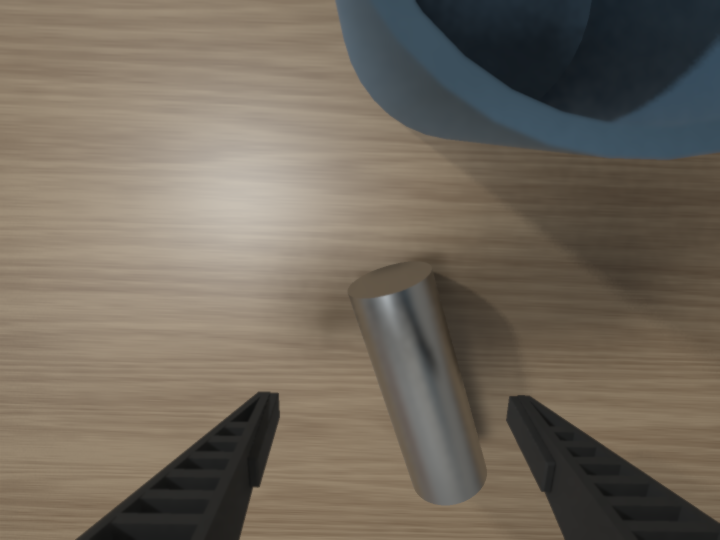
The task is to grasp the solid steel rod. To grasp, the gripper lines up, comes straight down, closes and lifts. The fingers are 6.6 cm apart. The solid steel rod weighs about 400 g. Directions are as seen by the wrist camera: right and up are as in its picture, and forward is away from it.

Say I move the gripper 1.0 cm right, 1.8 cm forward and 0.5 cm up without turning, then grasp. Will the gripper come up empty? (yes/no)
yes
